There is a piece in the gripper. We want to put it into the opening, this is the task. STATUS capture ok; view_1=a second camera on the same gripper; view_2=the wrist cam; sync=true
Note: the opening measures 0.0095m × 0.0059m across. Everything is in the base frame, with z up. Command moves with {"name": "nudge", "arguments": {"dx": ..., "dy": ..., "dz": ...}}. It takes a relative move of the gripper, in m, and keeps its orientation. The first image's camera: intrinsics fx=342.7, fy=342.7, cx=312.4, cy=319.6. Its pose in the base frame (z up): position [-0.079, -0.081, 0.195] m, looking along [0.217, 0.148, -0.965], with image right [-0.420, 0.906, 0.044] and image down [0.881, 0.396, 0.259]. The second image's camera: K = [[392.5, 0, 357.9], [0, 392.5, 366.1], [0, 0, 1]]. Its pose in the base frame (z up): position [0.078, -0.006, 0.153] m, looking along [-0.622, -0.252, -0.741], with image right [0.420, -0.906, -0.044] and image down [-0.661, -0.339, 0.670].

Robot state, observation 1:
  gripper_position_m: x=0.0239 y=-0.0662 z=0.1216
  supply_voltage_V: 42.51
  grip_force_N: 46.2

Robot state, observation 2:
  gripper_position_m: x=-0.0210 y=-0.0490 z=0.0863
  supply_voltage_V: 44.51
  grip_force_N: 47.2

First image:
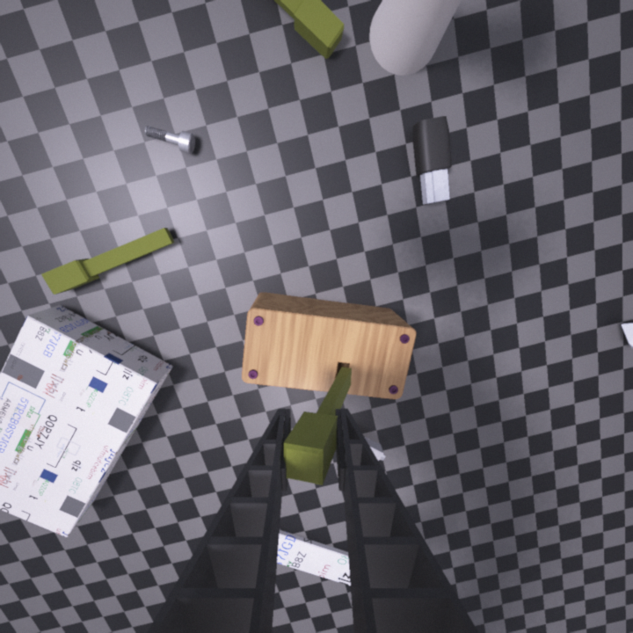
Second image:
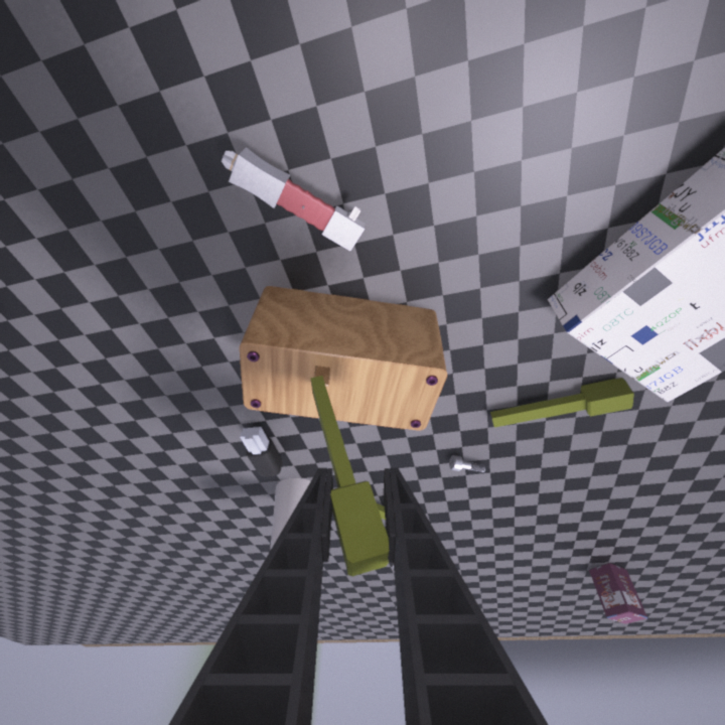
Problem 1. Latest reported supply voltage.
44.51 V
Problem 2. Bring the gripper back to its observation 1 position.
{"name": "nudge", "arguments": {"dx": 0.0449, "dy": -0.0172, "dz": 0.0353}}
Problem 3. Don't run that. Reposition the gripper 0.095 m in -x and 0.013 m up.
{"name": "nudge", "arguments": {"dx": -0.0950, "dy": 0.0000, "dz": 0.0130}}
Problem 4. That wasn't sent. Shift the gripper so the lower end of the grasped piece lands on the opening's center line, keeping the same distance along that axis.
{"name": "nudge", "arguments": {"dx": 0.0006, "dy": -0.0011, "dz": 0.0000}}
